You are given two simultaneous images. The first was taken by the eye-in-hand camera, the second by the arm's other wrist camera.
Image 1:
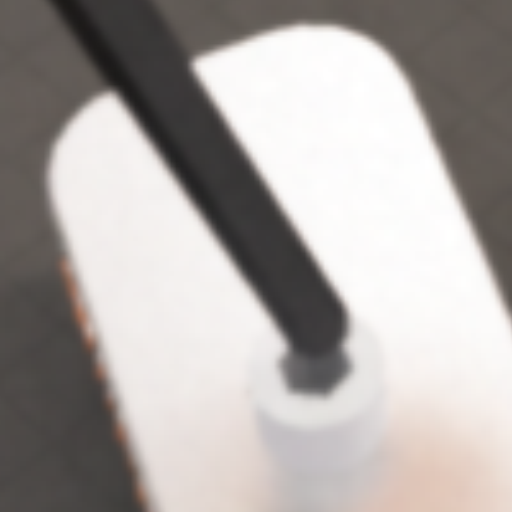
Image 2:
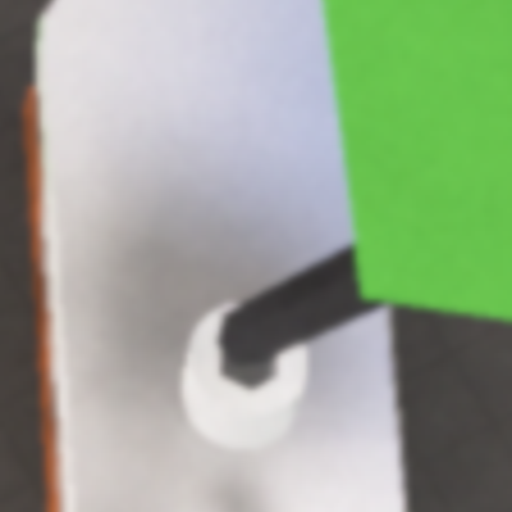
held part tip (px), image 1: (323, 334)
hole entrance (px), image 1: (315, 365)
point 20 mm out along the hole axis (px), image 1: (291, 196)
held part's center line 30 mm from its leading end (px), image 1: (116, 22)
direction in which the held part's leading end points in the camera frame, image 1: [0.50, 0.47, 0.72]
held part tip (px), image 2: (242, 338)
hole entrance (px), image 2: (248, 359)
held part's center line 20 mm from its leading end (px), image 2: (349, 284)
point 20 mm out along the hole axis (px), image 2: (276, 234)
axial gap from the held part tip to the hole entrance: 3.6 mm
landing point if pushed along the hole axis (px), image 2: (237, 358)
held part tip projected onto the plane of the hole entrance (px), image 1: (327, 361)
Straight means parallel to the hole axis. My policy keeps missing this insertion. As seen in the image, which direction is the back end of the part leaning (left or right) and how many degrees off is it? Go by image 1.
Left, 18 degrees
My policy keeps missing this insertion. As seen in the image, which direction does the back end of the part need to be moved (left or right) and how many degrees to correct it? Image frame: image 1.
Right, 18 degrees
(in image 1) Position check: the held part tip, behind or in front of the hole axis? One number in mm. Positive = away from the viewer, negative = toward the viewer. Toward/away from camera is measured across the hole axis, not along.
+0.1
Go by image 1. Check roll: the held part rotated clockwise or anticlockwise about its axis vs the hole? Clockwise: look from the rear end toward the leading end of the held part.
clockwise
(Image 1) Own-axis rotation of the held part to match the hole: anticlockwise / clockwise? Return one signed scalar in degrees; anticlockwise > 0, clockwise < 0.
+15
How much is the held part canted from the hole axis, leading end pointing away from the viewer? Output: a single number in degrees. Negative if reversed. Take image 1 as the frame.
-11
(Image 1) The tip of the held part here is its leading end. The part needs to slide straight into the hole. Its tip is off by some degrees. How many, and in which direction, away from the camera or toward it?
11 degrees, toward the camera.
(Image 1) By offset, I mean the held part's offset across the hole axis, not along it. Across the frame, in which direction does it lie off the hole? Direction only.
right
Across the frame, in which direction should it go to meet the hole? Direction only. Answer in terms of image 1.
left
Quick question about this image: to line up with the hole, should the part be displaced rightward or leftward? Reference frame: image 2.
It should be displaced rightward.
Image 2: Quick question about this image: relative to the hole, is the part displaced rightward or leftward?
It's displaced leftward.
